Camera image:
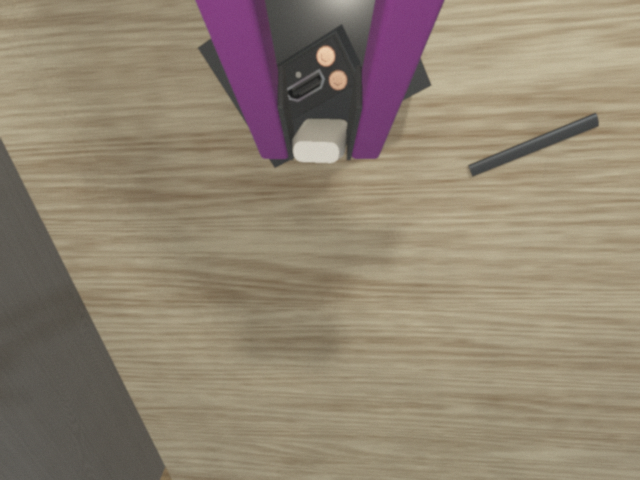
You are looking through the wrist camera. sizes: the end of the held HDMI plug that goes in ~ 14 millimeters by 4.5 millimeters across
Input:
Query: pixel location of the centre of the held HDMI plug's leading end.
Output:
(328, 124)

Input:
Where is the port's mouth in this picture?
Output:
(305, 87)

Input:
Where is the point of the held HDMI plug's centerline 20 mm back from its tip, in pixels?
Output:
(322, 137)

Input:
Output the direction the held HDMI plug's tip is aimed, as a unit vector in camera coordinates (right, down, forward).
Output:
[0.11, -0.48, 0.87]

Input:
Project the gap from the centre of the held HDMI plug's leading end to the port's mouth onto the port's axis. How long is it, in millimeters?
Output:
Unclear when looking along the axis: roughly 0 to 8 mm. A look from the side would settle it.

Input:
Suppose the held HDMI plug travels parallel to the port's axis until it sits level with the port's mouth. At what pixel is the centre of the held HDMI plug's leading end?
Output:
(328, 122)

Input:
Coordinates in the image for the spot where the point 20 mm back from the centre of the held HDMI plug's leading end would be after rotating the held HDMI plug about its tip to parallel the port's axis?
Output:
(323, 139)

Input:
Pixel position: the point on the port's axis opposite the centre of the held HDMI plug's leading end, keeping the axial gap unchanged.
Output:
(304, 88)

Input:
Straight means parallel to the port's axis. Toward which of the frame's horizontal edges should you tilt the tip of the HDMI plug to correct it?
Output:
Toward the top edge

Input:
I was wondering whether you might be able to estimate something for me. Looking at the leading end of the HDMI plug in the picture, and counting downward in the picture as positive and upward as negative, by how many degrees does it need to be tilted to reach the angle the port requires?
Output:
-3°

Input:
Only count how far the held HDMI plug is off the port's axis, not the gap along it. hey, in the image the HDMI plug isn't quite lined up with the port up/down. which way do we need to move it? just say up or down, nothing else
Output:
up

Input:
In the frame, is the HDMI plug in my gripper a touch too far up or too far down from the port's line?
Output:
down

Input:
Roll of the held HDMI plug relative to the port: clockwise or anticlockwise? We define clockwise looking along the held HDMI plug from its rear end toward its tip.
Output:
clockwise

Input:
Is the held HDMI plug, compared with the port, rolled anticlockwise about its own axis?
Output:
no
